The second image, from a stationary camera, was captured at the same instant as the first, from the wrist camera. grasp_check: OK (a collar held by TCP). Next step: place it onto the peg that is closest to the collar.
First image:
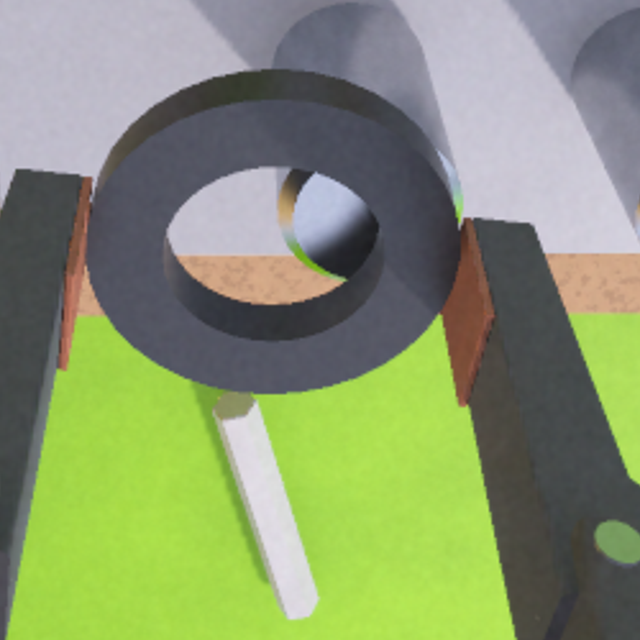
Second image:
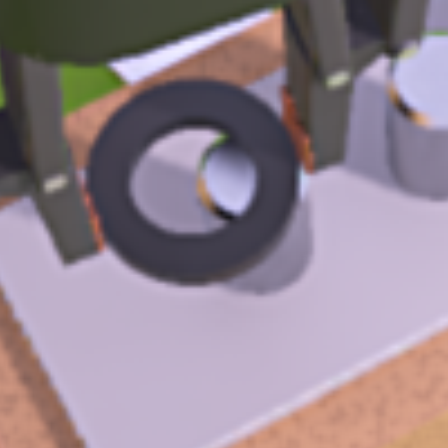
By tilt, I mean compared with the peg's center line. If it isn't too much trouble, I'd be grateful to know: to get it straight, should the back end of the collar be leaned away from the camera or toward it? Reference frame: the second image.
Away

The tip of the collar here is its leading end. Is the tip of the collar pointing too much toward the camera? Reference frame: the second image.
No

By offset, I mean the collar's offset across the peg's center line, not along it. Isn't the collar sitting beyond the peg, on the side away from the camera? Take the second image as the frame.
No

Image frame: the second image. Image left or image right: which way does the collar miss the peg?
Image left
